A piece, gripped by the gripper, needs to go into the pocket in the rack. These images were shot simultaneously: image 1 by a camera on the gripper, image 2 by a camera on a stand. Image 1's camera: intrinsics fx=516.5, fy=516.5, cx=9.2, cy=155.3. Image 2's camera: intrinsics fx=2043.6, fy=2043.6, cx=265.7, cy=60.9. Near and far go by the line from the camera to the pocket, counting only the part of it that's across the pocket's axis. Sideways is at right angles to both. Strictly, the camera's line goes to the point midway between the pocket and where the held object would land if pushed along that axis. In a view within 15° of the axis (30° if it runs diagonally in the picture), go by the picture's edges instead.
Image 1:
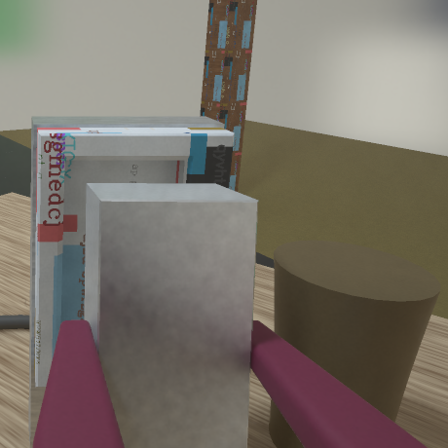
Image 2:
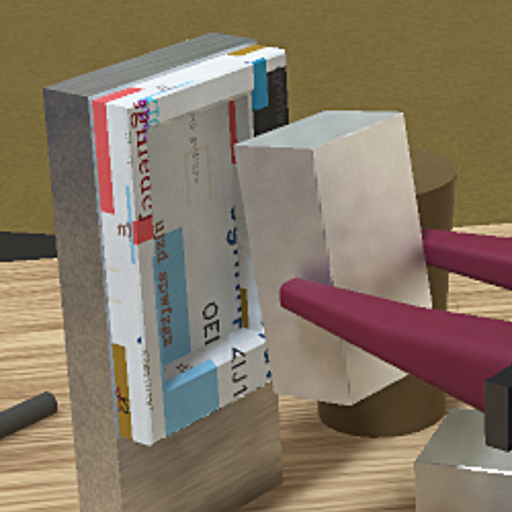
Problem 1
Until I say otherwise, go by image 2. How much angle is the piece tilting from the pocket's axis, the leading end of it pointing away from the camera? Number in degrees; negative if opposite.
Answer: +5
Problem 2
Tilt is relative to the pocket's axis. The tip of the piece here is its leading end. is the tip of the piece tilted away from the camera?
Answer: yes
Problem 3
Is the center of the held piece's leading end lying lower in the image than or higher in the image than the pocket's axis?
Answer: Higher
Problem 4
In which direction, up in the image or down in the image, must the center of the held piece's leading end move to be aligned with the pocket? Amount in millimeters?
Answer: Down, 2.2 mm
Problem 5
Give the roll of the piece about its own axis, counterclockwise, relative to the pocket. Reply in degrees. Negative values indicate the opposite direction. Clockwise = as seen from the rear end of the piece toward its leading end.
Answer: 0
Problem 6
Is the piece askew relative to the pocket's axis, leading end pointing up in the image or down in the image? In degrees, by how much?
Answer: Down, 6°
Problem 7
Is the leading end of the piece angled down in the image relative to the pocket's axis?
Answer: Yes
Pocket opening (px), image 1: (121, 260)
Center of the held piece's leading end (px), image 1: (147, 297)
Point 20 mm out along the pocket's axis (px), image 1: (137, 293)
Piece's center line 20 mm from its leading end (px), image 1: (170, 332)
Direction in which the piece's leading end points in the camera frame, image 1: [0.03, -0.09, 1.00]
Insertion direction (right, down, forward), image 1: [0.00, -0.22, 0.97]
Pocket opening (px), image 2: (211, 238)
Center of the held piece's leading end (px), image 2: (299, 249)
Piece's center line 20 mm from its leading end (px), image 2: (366, 256)
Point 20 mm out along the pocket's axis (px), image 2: (277, 254)
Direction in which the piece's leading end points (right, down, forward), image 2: [-0.72, 0.00, 0.69]
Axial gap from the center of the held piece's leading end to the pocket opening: 26.1 mm
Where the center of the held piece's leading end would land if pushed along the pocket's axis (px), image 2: (214, 228)
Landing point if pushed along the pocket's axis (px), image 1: (124, 254)
